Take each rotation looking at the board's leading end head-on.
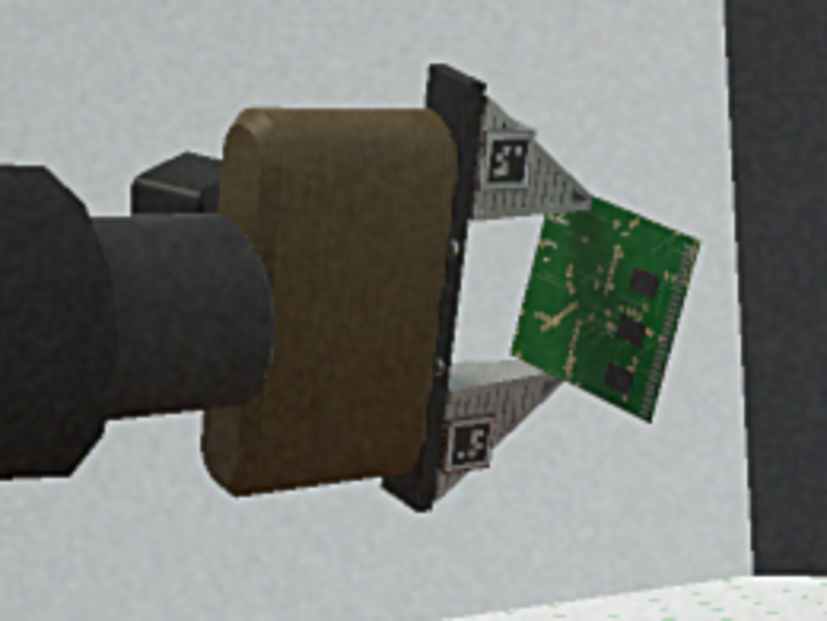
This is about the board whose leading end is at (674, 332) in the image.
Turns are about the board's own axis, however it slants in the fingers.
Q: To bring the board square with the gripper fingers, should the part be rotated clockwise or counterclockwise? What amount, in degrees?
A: Counterclockwise, 11°
